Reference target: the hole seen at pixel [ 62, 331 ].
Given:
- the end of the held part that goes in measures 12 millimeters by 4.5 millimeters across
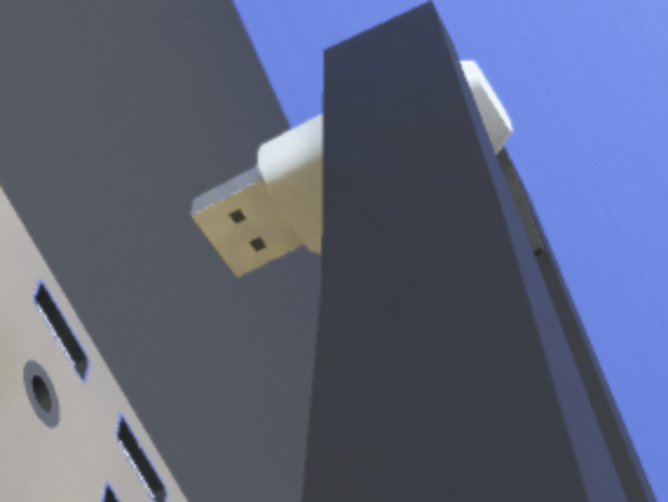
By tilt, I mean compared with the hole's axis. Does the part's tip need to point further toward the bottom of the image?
No

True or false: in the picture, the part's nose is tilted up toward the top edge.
False

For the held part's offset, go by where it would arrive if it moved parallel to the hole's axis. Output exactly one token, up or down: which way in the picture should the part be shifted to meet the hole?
down

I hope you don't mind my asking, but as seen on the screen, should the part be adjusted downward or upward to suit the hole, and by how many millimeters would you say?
Downward, 2.6 mm

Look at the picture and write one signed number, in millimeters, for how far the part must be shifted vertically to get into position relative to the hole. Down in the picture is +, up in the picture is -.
+2.6 mm

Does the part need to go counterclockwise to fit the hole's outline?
No

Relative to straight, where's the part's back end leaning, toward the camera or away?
It's leaning toward the camera.

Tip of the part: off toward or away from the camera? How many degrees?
Away, 7°

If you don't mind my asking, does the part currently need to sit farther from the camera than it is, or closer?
closer

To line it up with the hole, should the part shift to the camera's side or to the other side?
the camera's side

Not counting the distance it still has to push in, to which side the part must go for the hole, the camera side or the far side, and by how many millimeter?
To the camera side, 18.3 mm.
